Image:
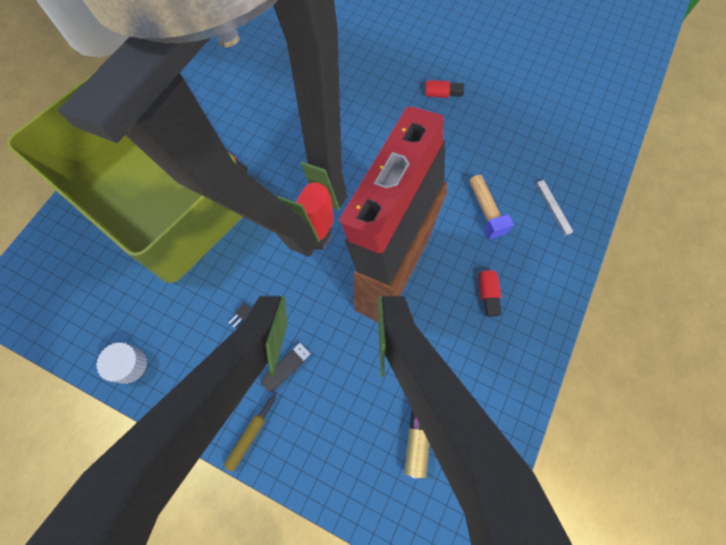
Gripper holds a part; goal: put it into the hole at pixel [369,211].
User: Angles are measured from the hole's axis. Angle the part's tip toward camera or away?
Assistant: toward
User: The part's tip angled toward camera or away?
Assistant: away
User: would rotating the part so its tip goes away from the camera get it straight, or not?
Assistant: no
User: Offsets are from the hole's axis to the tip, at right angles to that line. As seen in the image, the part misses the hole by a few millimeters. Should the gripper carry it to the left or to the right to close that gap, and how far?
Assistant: To the right, 31.3 mm
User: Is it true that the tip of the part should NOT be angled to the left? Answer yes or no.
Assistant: yes
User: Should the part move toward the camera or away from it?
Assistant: away
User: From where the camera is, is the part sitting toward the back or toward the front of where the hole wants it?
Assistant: front
